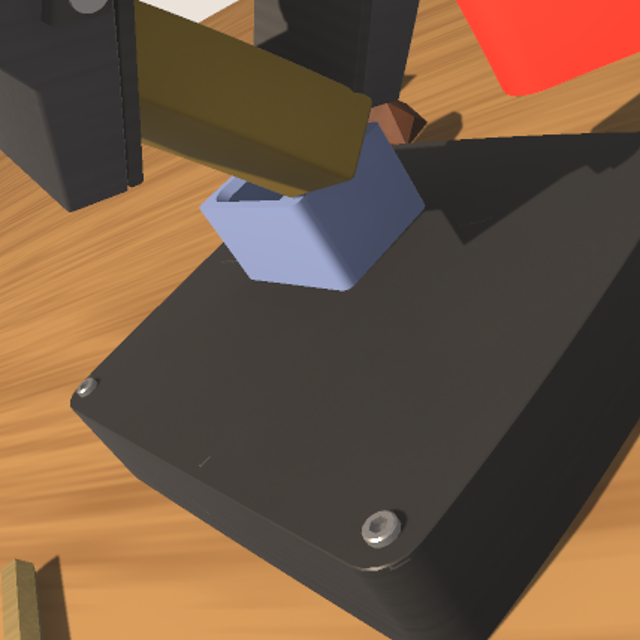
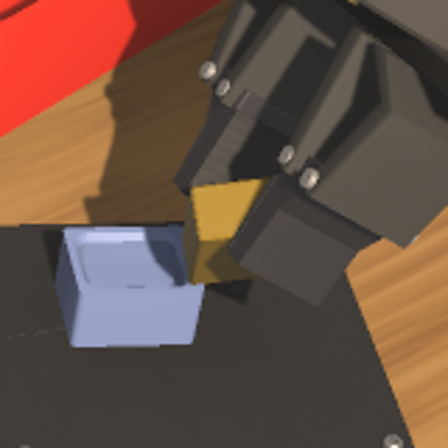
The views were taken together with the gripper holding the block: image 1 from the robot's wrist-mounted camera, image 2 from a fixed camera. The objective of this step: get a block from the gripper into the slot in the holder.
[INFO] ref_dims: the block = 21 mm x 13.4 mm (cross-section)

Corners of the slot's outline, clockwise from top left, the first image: (218, 197), (275, 144), (355, 134), (294, 193)
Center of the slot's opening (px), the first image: (284, 166)
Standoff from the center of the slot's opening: 5.1 mm
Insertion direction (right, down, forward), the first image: [0.57, 0.68, 0.47]

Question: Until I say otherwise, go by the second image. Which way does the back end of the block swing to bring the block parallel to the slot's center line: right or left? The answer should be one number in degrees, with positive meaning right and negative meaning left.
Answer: 0
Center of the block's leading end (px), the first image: (330, 151)
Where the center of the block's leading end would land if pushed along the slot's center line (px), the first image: (347, 177)
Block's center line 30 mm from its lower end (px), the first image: (149, 79)
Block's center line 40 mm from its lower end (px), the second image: (238, 210)
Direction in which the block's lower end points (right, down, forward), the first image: [0.91, 0.24, 0.34]
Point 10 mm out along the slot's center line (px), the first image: (254, 122)

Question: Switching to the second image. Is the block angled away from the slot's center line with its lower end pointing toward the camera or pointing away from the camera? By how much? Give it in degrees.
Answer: Away, 33°
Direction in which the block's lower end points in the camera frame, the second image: [0.06, 0.38, 0.92]
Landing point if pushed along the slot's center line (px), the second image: (223, 270)
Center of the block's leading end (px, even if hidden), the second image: (226, 255)
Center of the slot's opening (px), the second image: (133, 259)
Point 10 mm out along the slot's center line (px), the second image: (139, 229)

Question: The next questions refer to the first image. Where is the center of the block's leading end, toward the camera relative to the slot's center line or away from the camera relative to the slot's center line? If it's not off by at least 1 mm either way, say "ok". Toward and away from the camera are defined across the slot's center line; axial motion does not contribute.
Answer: Toward

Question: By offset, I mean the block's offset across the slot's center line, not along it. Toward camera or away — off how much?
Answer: 21.3 mm toward the camera.

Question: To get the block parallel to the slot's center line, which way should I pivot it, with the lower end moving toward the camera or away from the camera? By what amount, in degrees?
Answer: Toward, 8°

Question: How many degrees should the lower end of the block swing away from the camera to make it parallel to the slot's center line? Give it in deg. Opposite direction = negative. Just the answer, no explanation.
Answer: -8
